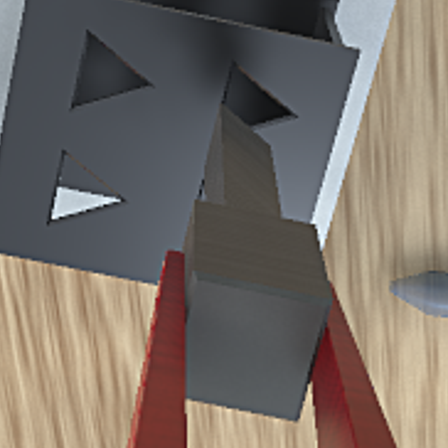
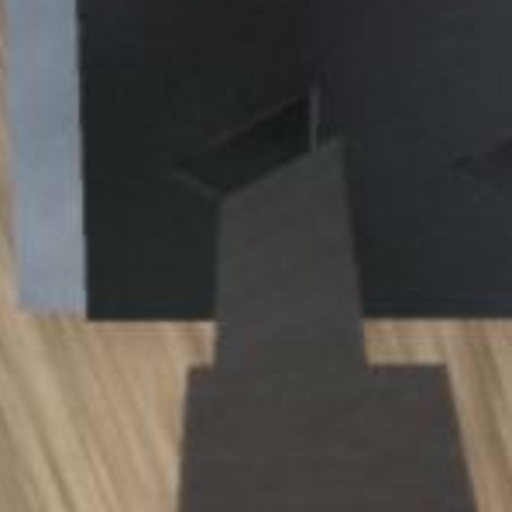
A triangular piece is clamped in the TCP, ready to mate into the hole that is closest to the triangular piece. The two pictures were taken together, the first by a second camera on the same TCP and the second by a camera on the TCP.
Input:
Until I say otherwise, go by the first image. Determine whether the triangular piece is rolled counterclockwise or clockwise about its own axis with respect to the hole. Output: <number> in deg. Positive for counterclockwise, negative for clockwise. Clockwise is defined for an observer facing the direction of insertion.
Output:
0
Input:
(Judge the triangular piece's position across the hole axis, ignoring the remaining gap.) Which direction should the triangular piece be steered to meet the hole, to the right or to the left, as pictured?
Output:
It should be steered to the right.
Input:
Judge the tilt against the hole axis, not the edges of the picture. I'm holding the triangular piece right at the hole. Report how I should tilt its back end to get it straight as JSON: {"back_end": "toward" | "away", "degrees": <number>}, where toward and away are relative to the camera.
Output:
{"back_end": "away", "degrees": 4}
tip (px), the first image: (231, 137)
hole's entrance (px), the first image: (247, 106)
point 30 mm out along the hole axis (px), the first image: (253, 156)
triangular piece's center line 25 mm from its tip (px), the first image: (234, 177)
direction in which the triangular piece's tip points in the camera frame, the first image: [0.01, -0.23, 0.97]
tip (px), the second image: (298, 200)
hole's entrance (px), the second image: (265, 170)
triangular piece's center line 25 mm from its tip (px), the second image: (304, 282)
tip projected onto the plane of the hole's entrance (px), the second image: (298, 158)
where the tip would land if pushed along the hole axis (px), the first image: (230, 108)
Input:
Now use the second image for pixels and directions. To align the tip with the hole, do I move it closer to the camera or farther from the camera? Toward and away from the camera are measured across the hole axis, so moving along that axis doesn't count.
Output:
farther
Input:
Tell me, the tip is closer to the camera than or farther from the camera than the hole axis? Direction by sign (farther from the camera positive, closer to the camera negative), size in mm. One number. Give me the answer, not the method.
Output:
-1.7
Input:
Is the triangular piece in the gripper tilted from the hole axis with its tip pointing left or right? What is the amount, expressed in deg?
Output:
1 deg left
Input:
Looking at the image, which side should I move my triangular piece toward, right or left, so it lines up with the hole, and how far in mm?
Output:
Left, 4.6 mm
